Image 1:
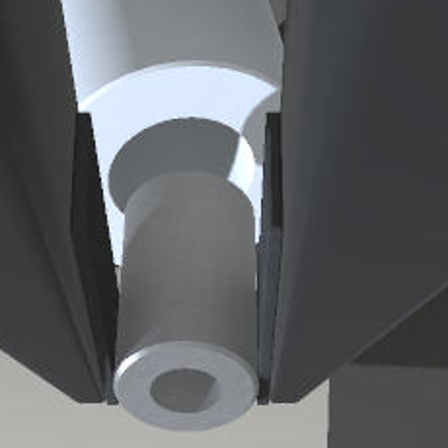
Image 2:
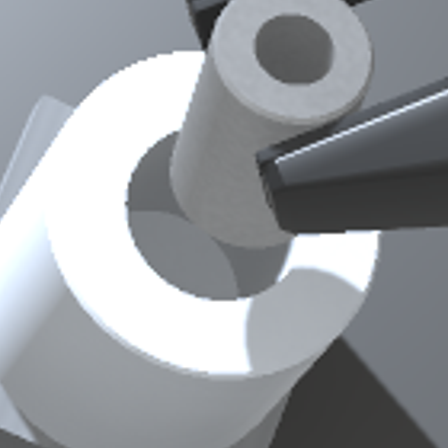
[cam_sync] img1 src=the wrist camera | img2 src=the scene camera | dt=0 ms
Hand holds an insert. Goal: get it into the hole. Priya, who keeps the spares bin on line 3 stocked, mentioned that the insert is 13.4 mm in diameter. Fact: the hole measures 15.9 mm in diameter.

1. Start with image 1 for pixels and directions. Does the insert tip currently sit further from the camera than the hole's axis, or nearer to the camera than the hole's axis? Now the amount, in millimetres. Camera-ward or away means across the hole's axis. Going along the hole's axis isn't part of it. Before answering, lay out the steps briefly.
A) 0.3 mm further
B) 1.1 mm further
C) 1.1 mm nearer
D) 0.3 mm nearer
Image 1: tip at (189, 218), hole at (181, 175)
Image 2: tip at (248, 177), hole at (216, 212)
Let g be the gap along the axis, d the offset away from image 1's camera, and s the offset to the right in image 1
s ≈ -0.2 mm
In image 1 it looks 4.5 mm out along the axis: 0.68 g + 0.74 d = 4.5
In image 2 it looks 4.0 mm out along the axis: 0.38 g - 0.83 d - 0.41 s = 4.0
Solving: g = 7.8 mm, d = -1.1 mm
Final answer: C
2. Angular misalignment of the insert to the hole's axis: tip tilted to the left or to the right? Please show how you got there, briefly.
Tip at (189, 218)
20 mm back along its center line: (186, 370)
If it were straight, that would be at (224, 366)
The difference has a component of 38.3 px to the left
At about 10.77 px/mm, that's 38.3 / 10.77 = 3.6 mm
Its rear end leans asin(3.6 / 20) = 10° that way, so its tip points to the right
Final answer: right
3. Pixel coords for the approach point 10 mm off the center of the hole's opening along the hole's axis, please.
(197, 240)
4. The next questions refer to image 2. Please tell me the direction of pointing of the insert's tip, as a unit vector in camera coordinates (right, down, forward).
[-0.27, 0.41, 0.87]
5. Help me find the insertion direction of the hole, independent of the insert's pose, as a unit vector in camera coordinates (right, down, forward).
[-0.35, 0.25, 0.90]
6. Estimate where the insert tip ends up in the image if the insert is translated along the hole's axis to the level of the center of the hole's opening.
(226, 205)
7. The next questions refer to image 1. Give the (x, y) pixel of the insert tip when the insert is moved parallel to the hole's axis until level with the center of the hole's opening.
(177, 168)
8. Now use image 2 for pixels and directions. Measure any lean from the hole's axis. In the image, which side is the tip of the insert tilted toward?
Right
